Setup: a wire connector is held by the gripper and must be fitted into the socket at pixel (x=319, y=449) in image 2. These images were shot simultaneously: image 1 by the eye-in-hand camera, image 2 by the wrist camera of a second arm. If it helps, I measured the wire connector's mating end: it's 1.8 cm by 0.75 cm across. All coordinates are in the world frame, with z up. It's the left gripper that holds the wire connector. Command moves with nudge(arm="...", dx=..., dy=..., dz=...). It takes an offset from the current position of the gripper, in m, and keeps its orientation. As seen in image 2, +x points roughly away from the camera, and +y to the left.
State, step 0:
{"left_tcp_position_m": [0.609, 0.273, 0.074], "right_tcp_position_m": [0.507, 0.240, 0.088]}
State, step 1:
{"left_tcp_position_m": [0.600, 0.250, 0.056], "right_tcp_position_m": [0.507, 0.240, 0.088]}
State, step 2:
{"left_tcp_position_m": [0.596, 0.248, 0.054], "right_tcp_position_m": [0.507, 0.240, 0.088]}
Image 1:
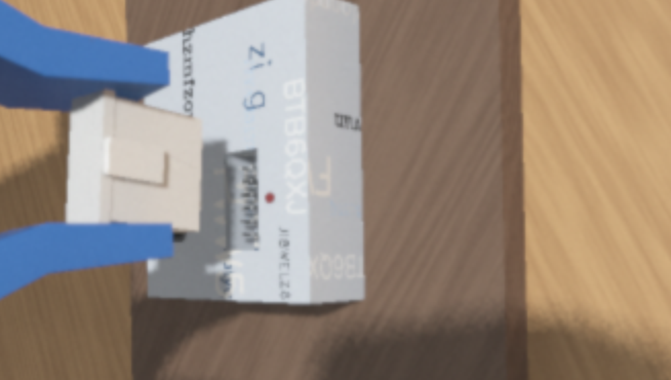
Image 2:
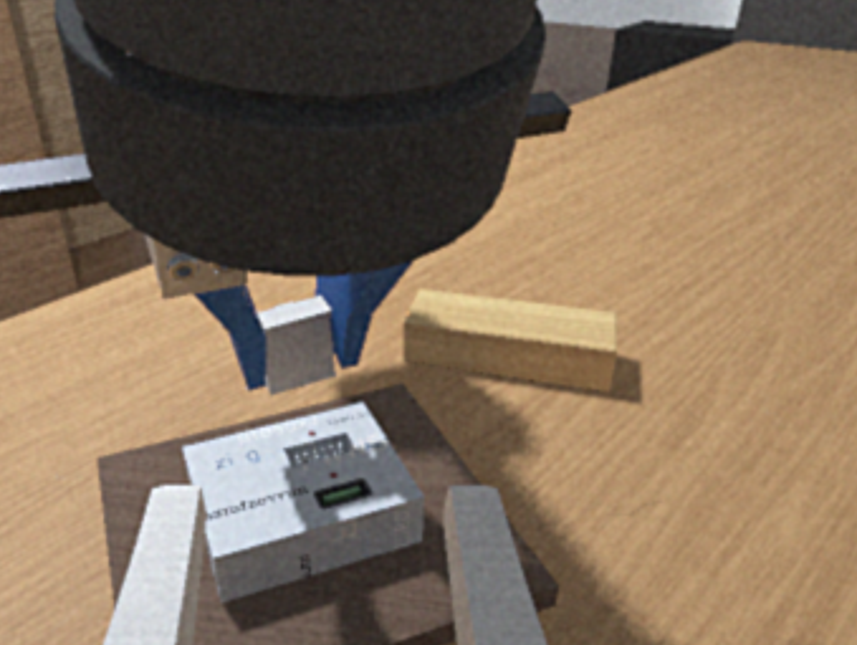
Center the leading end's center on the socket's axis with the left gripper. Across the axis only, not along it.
nudge(arm="left", dx=-0.005, dy=-0.004, dz=0.000)
